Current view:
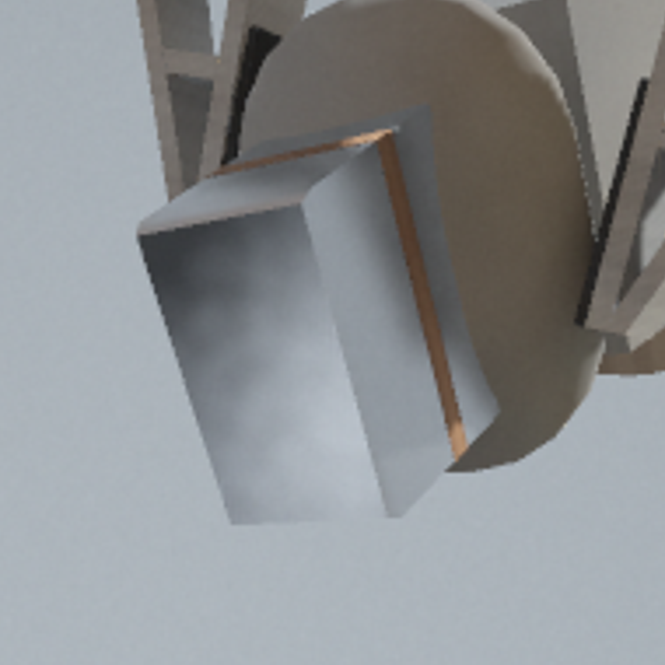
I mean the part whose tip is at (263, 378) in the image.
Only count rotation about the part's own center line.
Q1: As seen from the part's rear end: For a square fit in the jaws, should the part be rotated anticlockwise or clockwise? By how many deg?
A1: 19° anticlockwise
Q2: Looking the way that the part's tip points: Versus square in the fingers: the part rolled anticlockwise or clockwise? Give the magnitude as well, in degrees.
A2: 19° clockwise
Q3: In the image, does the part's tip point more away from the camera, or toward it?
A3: Toward
